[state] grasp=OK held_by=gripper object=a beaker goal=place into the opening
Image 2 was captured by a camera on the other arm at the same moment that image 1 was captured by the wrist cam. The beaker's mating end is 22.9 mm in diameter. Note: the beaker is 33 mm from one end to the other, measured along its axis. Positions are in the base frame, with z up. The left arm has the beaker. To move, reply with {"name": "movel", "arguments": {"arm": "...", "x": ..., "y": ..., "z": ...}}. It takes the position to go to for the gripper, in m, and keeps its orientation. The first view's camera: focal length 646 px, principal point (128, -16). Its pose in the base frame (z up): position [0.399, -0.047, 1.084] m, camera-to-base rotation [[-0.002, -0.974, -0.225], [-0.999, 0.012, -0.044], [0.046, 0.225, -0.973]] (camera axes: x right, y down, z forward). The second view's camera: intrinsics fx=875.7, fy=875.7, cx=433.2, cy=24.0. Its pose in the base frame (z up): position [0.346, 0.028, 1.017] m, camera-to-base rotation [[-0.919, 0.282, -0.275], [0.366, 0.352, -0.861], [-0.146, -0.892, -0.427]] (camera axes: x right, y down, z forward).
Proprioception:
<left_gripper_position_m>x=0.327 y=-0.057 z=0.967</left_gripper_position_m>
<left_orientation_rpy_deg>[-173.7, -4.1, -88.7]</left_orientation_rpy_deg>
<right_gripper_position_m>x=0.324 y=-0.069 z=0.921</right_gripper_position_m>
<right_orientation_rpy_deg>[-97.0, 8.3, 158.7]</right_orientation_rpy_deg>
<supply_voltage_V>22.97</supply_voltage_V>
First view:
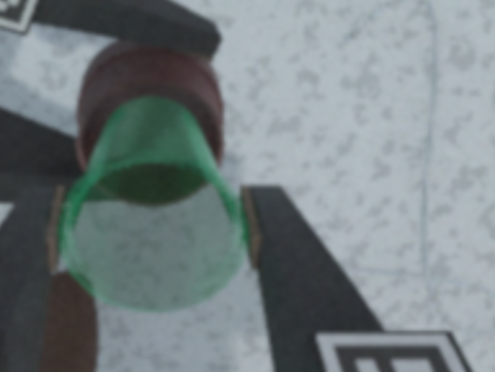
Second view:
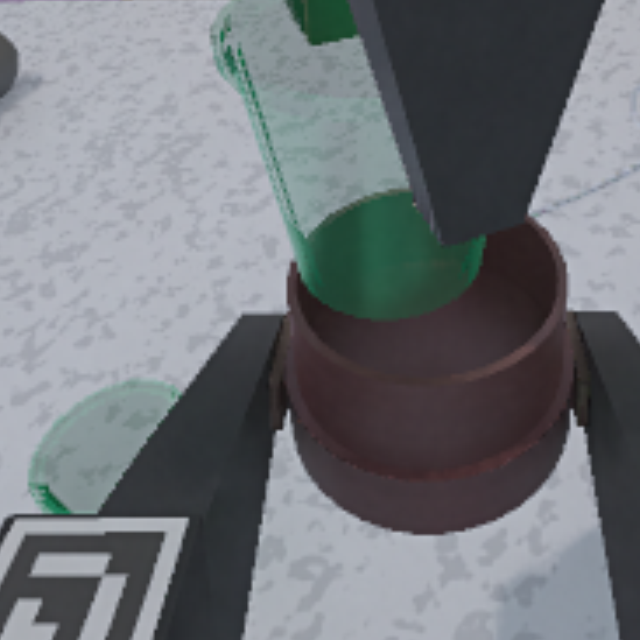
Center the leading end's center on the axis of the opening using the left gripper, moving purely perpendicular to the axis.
{"name": "movel", "arguments": {"arm": "left", "x": 0.322, "y": -0.057, "z": 0.966}}
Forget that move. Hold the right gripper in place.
{"name": "movel", "arguments": {"arm": "right", "x": 0.324, "y": -0.069, "z": 0.921}}
